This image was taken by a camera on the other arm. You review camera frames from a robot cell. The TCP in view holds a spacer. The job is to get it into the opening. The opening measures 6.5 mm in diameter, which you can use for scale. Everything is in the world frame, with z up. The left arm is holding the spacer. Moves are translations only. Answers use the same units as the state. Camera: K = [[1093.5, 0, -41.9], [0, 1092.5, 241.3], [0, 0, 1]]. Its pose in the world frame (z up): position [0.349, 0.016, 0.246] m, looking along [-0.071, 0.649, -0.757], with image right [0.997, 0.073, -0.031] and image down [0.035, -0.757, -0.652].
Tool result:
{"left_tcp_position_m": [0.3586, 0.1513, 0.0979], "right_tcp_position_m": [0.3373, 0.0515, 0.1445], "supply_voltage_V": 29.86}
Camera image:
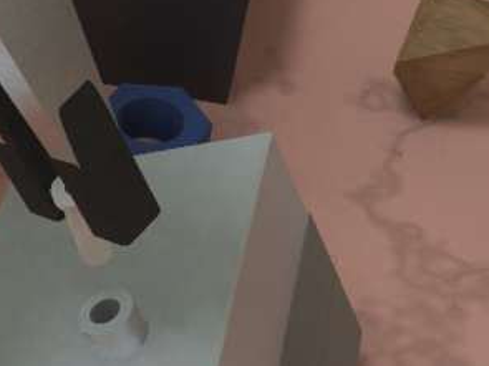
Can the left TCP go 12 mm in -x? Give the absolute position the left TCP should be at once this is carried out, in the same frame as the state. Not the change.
[0.3466, 0.1513, 0.0979]

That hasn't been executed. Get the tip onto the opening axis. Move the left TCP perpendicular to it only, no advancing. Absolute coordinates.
[0.3553, 0.1477, 0.0966]

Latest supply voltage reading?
29.86 V
